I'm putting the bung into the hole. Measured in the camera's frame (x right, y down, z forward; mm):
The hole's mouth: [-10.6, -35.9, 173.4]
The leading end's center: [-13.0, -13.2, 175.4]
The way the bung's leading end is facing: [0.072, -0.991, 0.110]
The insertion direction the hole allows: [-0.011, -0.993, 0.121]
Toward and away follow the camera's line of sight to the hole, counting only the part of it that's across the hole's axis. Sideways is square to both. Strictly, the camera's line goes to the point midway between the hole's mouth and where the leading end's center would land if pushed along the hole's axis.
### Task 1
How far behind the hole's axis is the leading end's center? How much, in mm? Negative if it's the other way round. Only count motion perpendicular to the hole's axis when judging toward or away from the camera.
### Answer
5
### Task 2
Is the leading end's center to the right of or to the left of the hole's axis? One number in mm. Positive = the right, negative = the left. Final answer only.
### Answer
-2
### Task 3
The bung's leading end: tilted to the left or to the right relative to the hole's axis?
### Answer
right
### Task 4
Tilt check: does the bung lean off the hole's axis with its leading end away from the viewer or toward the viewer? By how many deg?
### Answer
1° toward
